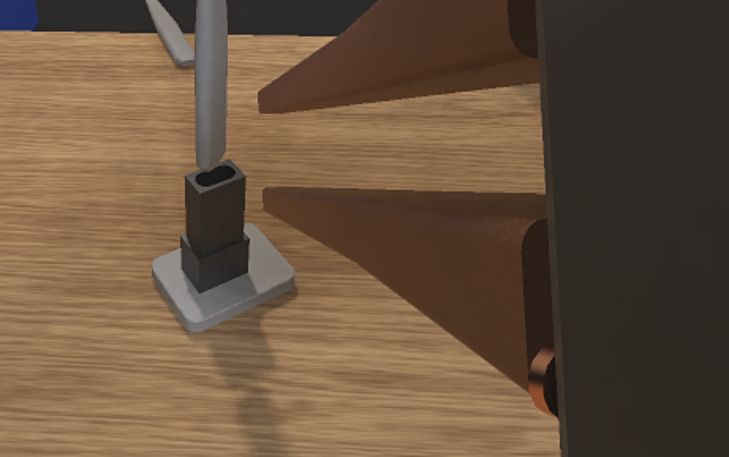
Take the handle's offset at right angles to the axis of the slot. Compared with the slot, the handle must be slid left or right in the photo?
Right
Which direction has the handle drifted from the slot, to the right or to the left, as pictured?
It has drifted to the left.
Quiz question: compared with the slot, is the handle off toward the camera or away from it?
Toward it
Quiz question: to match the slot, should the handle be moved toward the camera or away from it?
Away from it
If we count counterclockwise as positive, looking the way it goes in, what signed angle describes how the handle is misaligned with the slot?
29.7°
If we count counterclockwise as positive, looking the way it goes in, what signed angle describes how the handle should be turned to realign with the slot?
-29.7°
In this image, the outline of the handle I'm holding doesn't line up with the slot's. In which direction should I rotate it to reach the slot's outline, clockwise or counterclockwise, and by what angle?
Clockwise, 29.7°.
